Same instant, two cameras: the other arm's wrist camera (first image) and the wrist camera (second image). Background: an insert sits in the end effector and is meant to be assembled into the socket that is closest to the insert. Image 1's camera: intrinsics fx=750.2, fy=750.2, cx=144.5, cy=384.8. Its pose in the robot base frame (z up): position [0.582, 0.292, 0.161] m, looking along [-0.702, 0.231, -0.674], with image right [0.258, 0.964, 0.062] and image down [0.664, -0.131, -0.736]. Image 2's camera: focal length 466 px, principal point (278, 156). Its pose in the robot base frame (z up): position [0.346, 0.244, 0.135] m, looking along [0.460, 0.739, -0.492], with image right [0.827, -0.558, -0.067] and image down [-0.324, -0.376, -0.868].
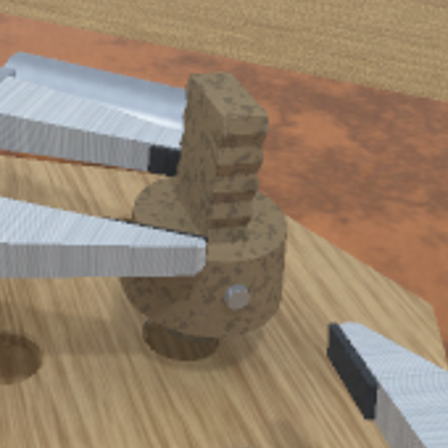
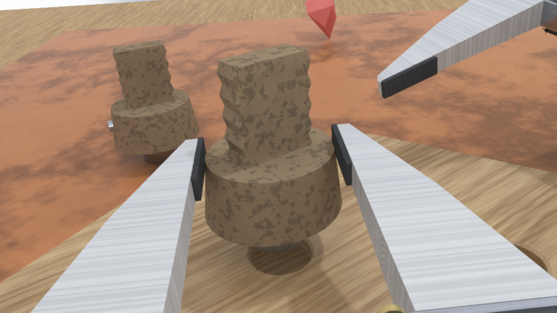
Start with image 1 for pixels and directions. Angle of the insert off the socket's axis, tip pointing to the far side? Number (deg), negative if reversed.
1

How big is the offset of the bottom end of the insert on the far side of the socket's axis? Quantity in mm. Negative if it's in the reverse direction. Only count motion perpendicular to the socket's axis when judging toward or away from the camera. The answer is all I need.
0.5
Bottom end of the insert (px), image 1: (195, 319)
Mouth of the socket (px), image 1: (182, 334)
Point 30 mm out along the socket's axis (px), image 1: (192, 249)
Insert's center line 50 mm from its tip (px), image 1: (217, 164)
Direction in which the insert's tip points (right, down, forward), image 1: [-0.07, 0.73, 0.69]
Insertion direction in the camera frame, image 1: [-0.06, 0.74, 0.67]
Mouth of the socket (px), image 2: (280, 251)
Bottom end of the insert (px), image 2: (276, 233)
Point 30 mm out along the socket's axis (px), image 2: (274, 183)
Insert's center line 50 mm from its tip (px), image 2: (267, 109)
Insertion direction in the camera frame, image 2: [0.07, 0.87, 0.49]
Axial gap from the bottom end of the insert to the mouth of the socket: 5.9 mm
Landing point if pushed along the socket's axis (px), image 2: (277, 246)
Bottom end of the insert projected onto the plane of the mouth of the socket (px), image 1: (193, 334)

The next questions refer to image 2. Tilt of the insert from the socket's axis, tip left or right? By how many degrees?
Left, 1°
